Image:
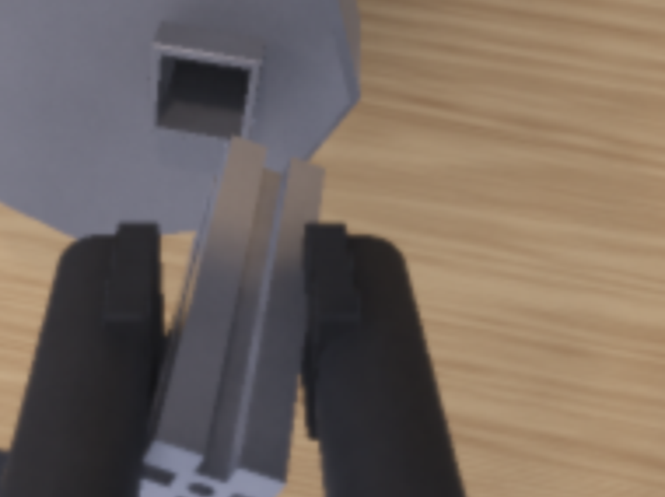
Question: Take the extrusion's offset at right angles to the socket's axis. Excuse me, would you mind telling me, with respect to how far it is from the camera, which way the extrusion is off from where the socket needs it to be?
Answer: Too far from the camera
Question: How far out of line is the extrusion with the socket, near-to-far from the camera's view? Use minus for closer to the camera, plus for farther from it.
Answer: +2.2 mm
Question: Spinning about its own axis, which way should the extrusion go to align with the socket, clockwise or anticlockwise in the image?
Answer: It should go anticlockwise.
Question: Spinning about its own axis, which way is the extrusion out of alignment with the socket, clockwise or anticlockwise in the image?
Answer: It's out clockwise.
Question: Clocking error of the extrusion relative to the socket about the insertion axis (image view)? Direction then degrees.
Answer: CW 12 deg
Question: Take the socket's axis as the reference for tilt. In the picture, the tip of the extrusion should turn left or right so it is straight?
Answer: left
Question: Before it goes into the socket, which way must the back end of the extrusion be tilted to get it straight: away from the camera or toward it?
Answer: The back end must be tilted 6° toward the camera.
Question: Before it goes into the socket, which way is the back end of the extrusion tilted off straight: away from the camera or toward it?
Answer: The back end is tilted 6° away from the camera.
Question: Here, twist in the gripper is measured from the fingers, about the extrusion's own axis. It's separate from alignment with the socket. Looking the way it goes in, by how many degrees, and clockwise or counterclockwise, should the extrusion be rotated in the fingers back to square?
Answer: It should be rotated 18° counterclockwise back to square.
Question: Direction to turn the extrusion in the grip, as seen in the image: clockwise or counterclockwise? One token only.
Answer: counterclockwise
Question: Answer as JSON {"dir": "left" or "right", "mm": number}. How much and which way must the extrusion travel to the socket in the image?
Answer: {"dir": "left", "mm": 12.6}
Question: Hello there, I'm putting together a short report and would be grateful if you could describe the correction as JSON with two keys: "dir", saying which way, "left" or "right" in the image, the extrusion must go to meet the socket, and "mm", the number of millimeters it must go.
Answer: {"dir": "left", "mm": 12.6}
